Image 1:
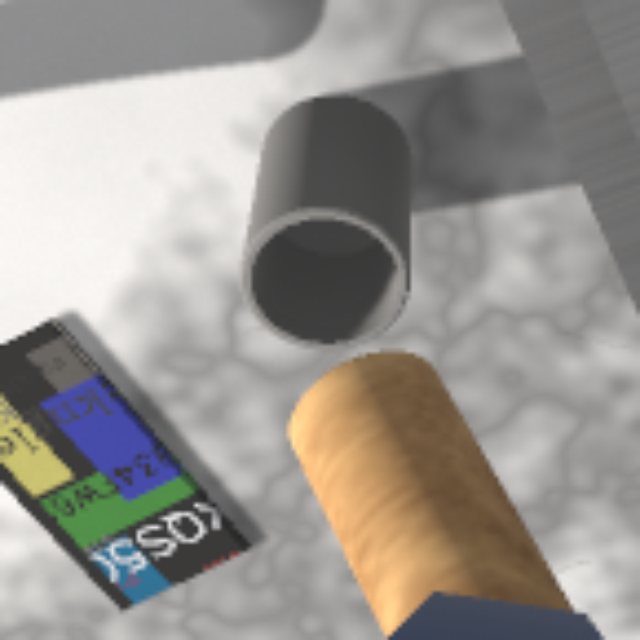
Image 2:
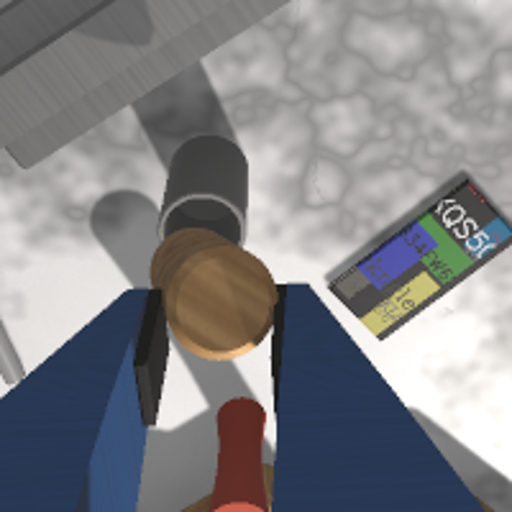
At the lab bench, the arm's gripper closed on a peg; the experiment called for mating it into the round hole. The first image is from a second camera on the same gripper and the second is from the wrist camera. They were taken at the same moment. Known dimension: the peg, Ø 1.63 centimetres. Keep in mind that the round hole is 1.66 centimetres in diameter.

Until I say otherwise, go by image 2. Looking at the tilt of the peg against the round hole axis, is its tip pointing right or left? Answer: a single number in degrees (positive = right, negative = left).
-6
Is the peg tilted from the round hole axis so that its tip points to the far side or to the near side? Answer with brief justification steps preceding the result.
Tip at (192, 270)
30 mm back along its center line: (209, 288)
If it were straight, that would be at (180, 367)
The difference has a component of 69.5 px to the near side
At about 5.28 px/mm, that's 69.5 / 5.28 = 13.2 mm
Its back end leans asin(13.2 / 30) = 26° that way, so its tip points to the far side
Final answer: far side
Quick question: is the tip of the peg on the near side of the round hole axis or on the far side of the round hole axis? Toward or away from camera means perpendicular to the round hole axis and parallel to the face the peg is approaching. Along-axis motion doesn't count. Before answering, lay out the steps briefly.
Image 2: tip at (192, 270), round hole at (202, 232)
Image 1: tip at (360, 400), round hole at (325, 282)
Let g be the gap along the axis, d the offset away from image 2's camera, and s the offset to the right in image 2
s ≈ -1.0 mm
In image 2 it looks 7.2 mm out along the axis: 0.49 g + 0.87 d = 7.2
In image 1 it looks 11.8 mm out along the axis: 0.52 g - 0.17 d + 0.84 s = 11.8
Solving: g = 22.8 mm, d = -4.6 mm
Final answer: near side
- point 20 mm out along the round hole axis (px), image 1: (316, 381)
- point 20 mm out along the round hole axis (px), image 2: (196, 283)
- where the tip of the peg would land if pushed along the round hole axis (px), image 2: (200, 213)
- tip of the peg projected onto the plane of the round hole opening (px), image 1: (367, 285)
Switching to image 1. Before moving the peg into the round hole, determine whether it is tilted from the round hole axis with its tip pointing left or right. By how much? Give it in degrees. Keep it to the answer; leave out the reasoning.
24° left
